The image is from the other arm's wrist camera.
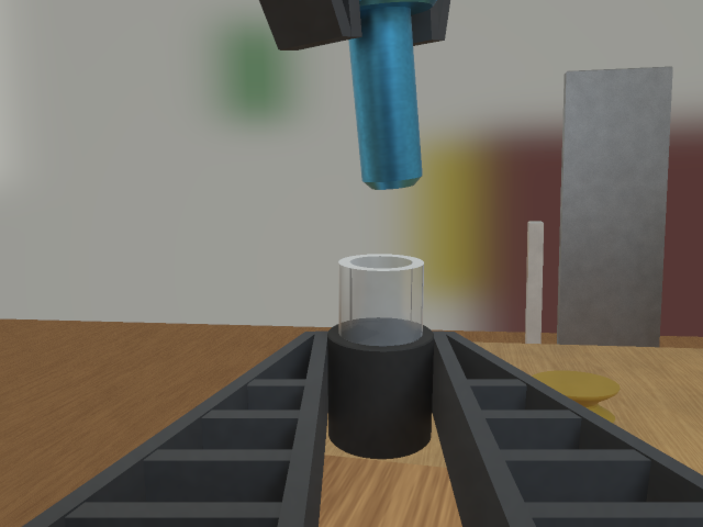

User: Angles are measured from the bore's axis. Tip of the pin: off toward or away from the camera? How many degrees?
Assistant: Away, 2°
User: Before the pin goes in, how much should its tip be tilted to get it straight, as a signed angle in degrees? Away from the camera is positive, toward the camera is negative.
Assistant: -2°
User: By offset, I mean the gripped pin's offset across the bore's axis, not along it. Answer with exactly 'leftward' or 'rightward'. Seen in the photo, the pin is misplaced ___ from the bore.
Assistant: rightward
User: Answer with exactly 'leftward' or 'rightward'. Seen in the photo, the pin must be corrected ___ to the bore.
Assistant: leftward
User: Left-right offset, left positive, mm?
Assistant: -1.4 mm
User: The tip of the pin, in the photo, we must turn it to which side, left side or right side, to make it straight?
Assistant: left
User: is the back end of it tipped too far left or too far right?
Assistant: left
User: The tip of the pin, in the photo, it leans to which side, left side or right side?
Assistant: right
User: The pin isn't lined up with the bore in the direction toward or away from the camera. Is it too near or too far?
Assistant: Too far
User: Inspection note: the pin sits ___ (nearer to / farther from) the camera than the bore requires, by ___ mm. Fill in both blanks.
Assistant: Farther from, 2.4 mm
